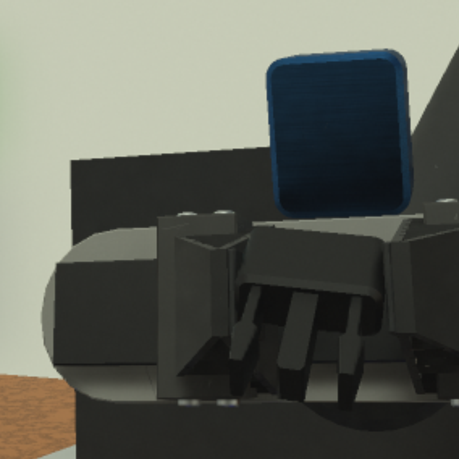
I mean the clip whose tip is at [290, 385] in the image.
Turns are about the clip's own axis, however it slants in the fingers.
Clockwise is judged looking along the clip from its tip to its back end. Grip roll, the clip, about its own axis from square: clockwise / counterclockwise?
Clockwise
